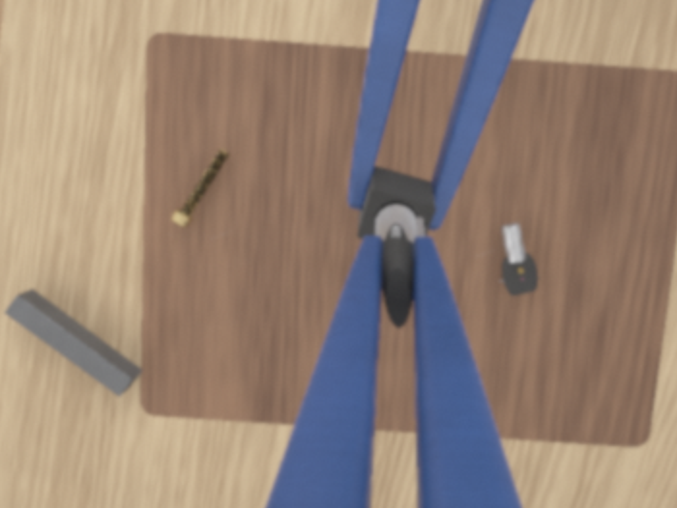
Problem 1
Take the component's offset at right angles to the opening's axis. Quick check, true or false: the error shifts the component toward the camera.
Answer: True
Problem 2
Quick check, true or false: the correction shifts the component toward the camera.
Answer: False
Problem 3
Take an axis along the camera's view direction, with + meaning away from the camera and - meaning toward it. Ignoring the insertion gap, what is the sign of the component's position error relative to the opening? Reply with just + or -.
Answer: -
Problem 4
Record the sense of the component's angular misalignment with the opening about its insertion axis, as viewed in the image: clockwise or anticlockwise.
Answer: anticlockwise
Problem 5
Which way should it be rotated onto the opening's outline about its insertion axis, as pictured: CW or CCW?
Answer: CW
